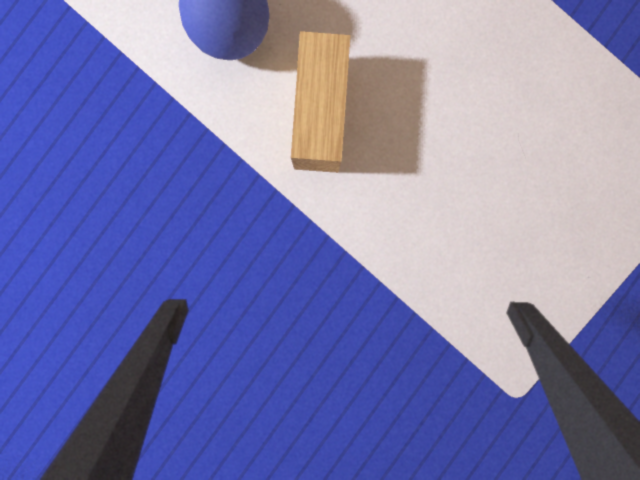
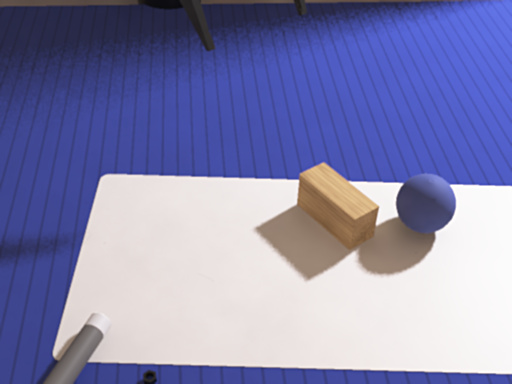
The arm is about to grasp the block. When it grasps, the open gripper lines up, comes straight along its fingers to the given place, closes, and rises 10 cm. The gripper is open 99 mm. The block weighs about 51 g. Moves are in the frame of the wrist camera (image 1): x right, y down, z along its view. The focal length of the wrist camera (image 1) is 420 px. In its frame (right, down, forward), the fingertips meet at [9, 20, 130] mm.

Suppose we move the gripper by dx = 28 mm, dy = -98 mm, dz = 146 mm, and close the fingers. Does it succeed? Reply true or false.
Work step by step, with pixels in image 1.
Open fingertips: [299, 120] and [450, 122]
Their height above the table: 9 mm
Way in: a finger hits the block at [296, 144].
Answer: false

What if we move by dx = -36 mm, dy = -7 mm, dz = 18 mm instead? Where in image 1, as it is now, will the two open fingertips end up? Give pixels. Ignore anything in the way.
[100, 276] and [382, 278]

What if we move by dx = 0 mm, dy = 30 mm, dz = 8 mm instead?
[195, 392] and [496, 394]
